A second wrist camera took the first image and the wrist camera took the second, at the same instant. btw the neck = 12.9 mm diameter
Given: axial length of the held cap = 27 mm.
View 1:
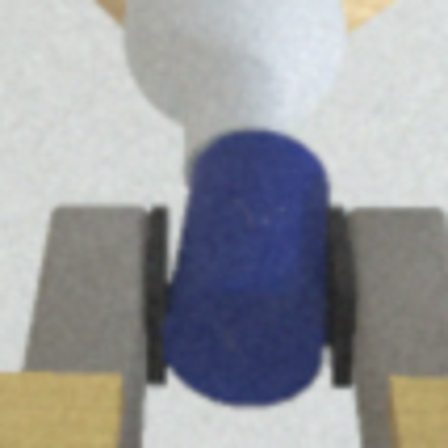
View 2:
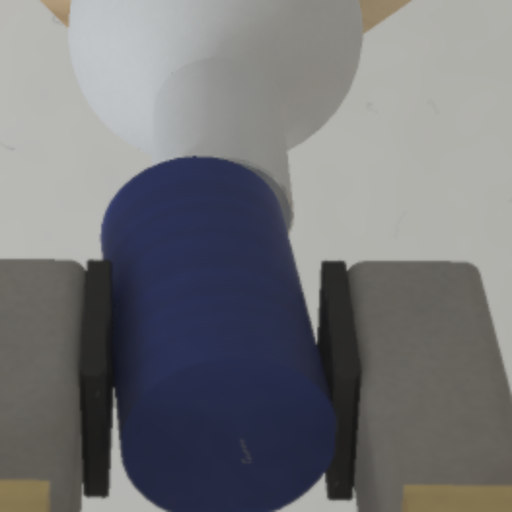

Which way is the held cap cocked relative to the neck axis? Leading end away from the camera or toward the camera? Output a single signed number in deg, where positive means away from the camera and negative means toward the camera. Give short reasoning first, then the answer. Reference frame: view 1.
If it were straight, the held cap would be seen about 36° from end-on
It's seen about 36° from end-on
Its back end leans 36 - 36 = 0°
Answer: 0
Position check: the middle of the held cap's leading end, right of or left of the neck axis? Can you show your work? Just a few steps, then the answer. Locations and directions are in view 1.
Leading end at (259, 186), neck at (236, 175)
Gap along the axis ≈ 2.1 mm
Pushed straight on, it lands at (259, 175)
Its miss has a component of 22.8 px right
Scale that way ≈ 8.38 px/mm
Offset = 22.8 / 8.38 = 2.7 mm
Answer: right
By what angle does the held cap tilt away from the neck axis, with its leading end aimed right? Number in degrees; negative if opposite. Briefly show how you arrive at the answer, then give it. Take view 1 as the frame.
Leading end at (259, 186)
20 mm back along its center line: (247, 300)
If it were straight, that would be at (265, 300)
The difference has a component of 18.3 px left
At about 9.61 px/mm, that's 18.3 / 9.61 = 1.9 mm
Its back end leans asin(1.9 / 20) = 5° that way, so its leading end points right
Answer: +5
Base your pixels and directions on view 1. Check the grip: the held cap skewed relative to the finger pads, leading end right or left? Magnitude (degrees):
right, 5°
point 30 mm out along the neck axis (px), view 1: (240, 354)
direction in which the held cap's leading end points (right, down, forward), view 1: [0.14, -0.49, 0.86]
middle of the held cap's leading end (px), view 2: (192, 231)
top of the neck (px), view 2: (222, 218)
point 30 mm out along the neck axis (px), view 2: (231, 454)
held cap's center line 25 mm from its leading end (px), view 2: (226, 424)
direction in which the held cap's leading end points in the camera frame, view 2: [-0.05, -0.49, 0.87]
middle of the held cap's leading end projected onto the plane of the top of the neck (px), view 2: (191, 217)
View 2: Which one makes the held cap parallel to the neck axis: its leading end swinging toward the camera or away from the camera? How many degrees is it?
0°
